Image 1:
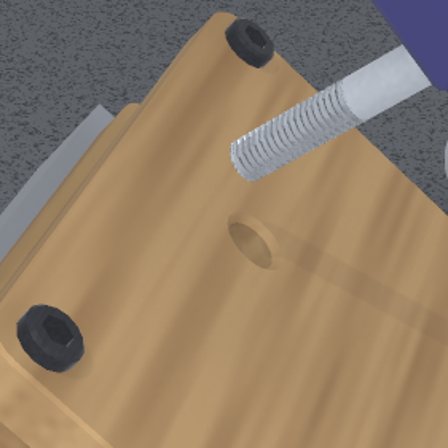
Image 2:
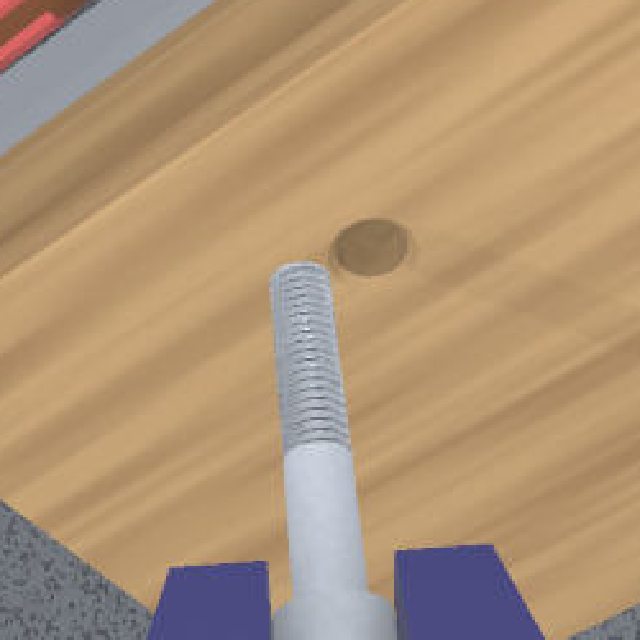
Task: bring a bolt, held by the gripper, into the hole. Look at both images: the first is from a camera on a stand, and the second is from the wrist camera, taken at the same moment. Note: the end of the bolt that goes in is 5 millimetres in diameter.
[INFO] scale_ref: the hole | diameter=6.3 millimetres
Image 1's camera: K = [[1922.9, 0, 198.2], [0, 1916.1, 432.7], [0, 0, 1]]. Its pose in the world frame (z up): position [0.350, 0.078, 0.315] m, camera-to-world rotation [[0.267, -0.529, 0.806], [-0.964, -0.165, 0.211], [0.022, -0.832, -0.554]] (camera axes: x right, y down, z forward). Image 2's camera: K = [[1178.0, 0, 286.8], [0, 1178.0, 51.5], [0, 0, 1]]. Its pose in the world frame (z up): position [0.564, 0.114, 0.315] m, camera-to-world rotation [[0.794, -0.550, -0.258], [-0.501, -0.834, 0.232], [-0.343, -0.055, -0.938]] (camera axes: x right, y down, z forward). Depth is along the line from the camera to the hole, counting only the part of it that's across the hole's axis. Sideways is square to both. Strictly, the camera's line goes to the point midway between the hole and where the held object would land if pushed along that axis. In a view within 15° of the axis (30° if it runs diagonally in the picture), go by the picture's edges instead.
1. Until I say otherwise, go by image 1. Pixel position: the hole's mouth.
(255, 241)
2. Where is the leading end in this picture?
(244, 161)
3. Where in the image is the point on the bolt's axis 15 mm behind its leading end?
(353, 100)
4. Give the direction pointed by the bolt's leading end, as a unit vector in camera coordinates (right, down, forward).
[-0.72, 0.33, 0.61]
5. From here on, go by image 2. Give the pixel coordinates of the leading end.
(299, 278)
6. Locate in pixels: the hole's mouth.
(373, 255)
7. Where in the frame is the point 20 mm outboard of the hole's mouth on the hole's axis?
(405, 431)
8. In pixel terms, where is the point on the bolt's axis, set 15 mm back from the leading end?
(316, 453)
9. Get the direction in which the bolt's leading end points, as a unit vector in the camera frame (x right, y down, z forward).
[-0.07, -0.68, 0.73]
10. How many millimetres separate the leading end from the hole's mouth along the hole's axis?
7.8 mm
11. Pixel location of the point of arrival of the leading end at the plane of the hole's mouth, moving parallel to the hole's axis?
(294, 218)
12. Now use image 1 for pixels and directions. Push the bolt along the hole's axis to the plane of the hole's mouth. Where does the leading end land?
(198, 205)
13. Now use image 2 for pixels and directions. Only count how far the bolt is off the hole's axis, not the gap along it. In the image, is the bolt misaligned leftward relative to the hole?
Yes
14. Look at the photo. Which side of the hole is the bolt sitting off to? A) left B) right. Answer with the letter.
A
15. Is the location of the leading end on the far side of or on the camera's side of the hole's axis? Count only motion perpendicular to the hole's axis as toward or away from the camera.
Camera's side
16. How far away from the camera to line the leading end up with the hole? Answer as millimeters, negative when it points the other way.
5.1
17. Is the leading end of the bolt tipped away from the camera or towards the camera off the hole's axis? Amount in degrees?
14° towards
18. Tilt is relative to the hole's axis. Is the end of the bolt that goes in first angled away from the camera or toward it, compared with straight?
toward
